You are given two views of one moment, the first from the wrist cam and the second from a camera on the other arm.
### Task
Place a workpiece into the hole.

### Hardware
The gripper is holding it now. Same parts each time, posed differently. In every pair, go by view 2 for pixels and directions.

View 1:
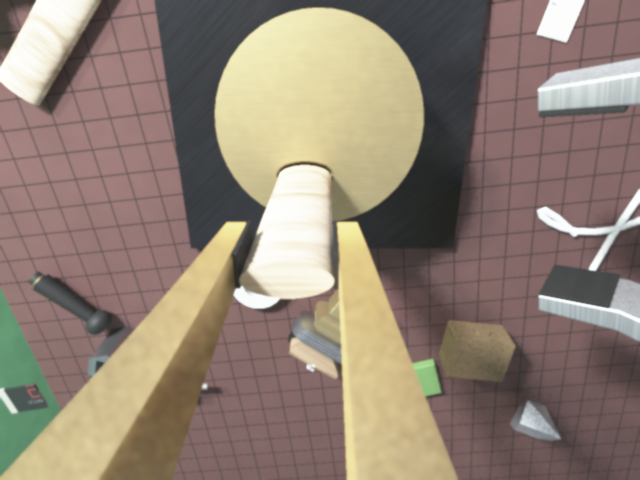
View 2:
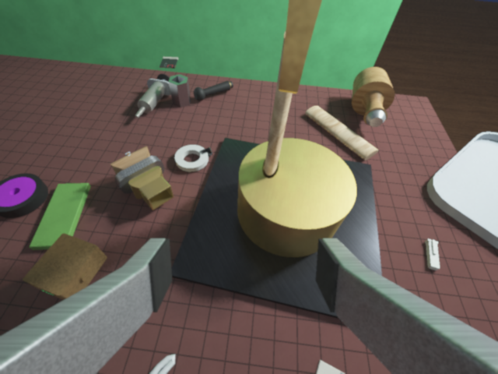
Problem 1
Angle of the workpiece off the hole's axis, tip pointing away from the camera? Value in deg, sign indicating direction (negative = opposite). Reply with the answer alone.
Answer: 0
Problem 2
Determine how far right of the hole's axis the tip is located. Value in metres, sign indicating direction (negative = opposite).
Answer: 0.000
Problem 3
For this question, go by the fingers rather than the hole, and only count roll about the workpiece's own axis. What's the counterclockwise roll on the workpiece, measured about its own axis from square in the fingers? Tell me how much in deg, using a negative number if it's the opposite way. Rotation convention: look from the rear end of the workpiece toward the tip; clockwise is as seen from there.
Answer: 0
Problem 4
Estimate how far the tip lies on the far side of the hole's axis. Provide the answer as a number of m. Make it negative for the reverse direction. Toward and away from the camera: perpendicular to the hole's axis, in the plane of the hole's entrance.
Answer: 0.000
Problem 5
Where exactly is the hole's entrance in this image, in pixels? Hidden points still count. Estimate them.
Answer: (270, 166)
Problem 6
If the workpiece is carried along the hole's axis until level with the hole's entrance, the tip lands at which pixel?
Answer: (270, 166)

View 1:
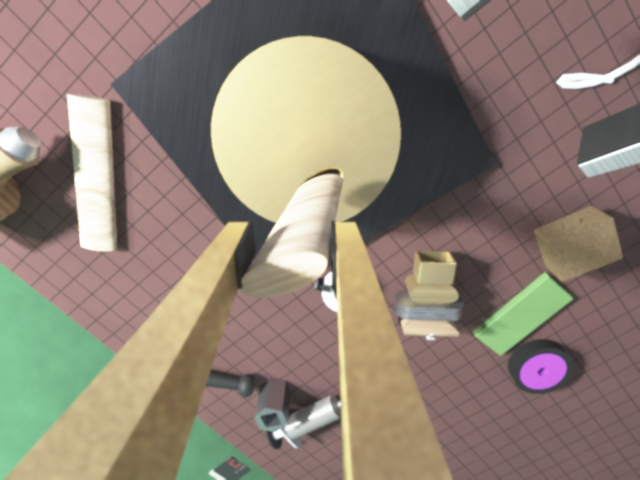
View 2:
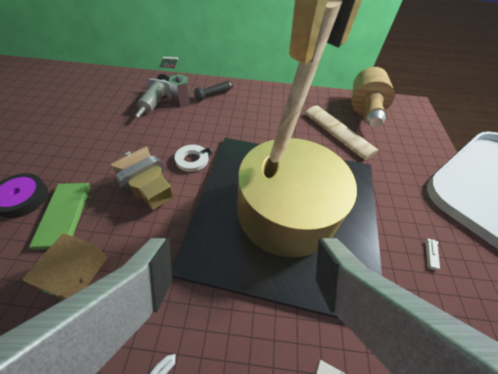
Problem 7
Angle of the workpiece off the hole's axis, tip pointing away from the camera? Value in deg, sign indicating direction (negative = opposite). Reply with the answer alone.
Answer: -1
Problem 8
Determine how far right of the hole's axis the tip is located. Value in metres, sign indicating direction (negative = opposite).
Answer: +0.004
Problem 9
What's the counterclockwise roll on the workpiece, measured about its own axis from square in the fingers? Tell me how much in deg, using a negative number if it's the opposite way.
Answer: +22
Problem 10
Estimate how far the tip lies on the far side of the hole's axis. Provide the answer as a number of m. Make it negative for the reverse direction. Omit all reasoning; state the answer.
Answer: -0.003
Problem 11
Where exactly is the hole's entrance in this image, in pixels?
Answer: (270, 166)
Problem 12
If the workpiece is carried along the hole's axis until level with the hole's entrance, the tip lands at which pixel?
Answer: (274, 169)
